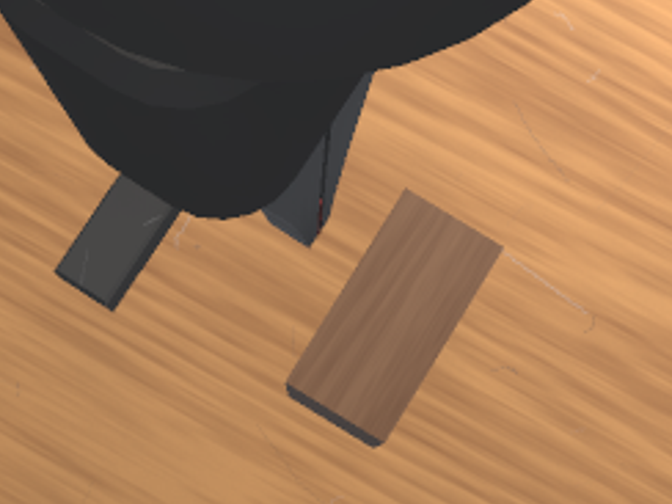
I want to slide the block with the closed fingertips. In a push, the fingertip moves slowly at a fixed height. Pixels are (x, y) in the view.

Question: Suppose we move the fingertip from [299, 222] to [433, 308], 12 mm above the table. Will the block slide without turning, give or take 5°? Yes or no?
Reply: No

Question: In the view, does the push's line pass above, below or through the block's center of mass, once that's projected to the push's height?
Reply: Above it
